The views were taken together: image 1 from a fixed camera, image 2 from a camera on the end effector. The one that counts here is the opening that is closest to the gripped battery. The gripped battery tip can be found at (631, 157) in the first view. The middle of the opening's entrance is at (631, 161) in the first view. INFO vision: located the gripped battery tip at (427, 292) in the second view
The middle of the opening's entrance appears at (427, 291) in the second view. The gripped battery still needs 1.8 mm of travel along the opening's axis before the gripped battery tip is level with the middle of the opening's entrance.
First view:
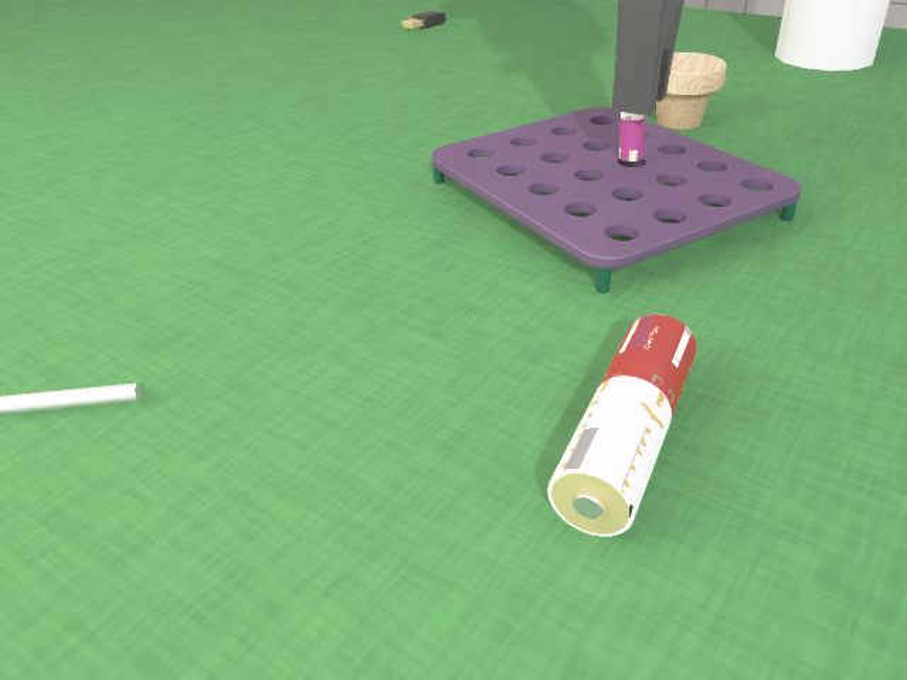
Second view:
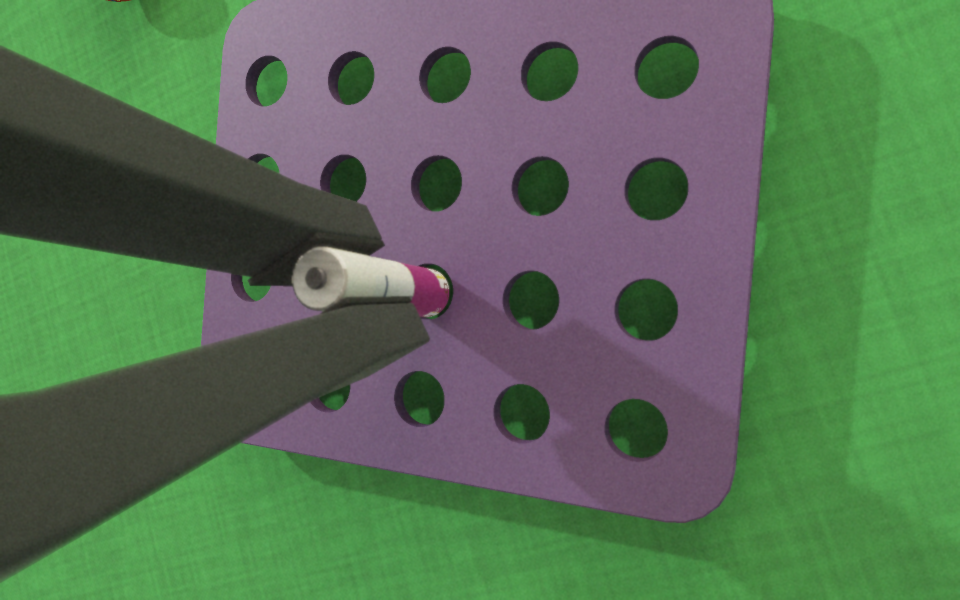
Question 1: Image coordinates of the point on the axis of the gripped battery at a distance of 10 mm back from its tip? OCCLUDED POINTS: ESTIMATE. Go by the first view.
(632, 135)

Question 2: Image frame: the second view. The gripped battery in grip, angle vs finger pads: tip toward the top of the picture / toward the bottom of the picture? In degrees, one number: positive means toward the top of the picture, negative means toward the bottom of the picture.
-1

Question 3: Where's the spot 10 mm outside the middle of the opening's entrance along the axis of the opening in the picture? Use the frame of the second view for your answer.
(406, 290)

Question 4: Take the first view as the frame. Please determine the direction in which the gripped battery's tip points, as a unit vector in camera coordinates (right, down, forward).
[0.08, 0.82, 0.56]

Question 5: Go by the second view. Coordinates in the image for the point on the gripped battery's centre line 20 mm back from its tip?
(385, 287)

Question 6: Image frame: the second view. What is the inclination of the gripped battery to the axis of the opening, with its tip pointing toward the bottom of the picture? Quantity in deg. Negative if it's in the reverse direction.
2

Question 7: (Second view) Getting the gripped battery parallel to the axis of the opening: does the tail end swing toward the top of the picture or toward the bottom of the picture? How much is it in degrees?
2° down

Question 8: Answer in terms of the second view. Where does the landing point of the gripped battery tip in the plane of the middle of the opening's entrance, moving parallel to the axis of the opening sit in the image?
(431, 293)

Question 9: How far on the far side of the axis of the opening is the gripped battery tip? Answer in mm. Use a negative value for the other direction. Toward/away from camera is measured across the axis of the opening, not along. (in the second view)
-0.9

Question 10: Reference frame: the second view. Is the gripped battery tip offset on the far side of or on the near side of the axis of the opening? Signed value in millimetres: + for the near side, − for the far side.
0.9

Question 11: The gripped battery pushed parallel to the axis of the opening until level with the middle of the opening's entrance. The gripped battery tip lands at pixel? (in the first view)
(630, 161)

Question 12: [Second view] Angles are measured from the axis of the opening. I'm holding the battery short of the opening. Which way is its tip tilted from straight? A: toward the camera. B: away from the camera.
B

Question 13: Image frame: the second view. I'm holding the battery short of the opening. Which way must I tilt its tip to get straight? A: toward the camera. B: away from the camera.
A

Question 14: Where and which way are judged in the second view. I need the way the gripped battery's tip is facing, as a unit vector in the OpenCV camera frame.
[0.34, 0.04, 0.94]
